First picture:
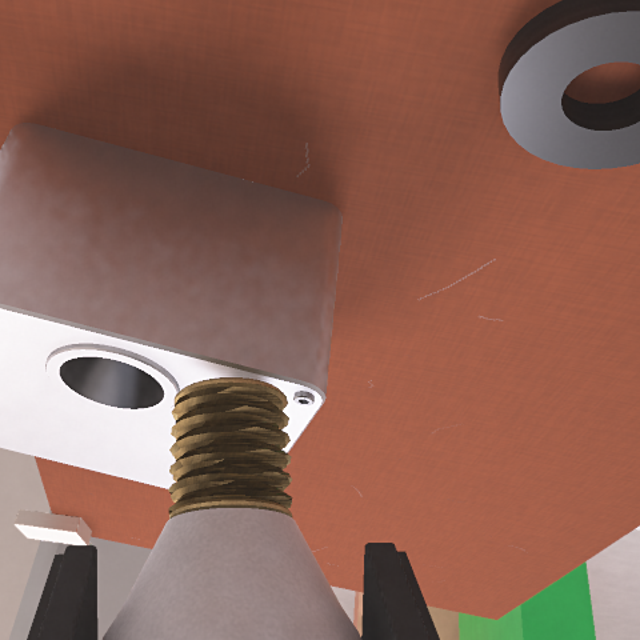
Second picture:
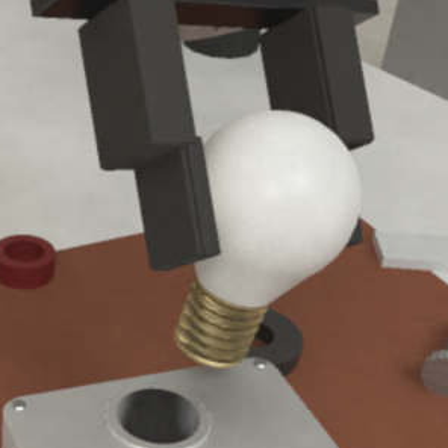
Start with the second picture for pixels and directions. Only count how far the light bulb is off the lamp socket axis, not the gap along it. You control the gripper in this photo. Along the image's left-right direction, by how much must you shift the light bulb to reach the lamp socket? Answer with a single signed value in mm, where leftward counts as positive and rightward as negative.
+12.4 mm
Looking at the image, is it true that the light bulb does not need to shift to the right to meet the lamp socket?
Yes
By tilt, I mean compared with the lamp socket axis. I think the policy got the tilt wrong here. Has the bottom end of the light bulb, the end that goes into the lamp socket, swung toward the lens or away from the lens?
toward
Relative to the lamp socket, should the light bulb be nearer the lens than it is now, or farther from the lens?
Nearer
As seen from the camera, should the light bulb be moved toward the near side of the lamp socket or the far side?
near
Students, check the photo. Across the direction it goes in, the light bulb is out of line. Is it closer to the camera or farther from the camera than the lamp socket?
Farther
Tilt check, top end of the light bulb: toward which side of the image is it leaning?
Right
